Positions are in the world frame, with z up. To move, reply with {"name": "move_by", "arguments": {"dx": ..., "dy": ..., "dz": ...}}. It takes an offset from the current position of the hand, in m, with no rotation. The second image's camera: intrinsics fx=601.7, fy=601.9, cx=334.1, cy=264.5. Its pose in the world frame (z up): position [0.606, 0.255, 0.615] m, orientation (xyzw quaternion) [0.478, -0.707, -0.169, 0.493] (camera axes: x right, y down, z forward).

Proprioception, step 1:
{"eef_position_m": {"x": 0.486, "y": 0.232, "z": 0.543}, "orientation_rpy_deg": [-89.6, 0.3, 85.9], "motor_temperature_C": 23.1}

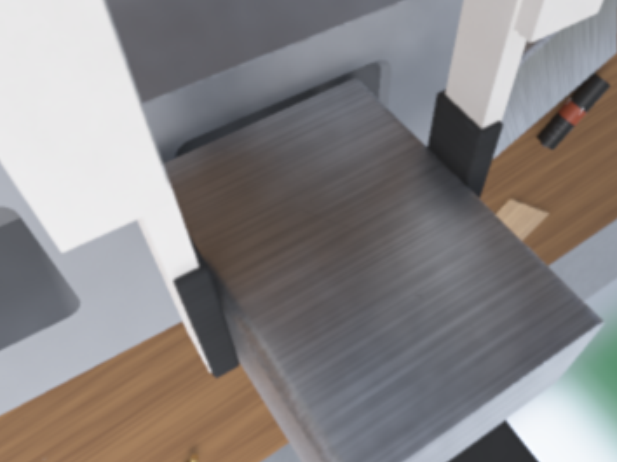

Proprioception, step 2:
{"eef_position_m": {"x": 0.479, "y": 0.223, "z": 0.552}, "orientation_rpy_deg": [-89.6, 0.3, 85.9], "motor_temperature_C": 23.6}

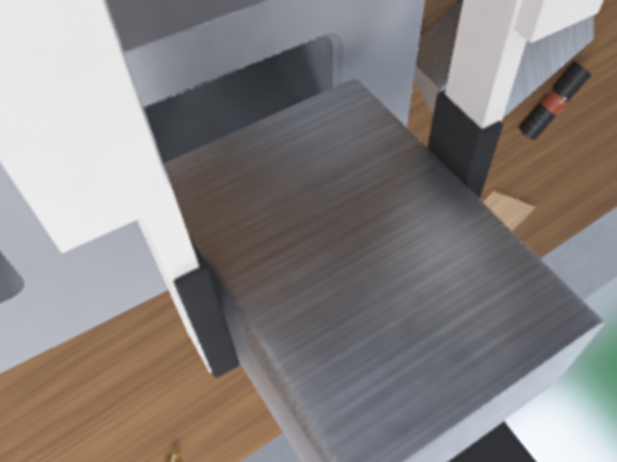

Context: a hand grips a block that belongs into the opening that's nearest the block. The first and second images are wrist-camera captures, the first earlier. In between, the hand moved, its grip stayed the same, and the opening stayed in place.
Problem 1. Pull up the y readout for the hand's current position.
0.223 m
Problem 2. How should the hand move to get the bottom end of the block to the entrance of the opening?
{"name": "move_by", "arguments": {"dx": -0.001, "dy": -0.002, "dz": -0.016}}
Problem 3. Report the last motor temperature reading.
23.6 C
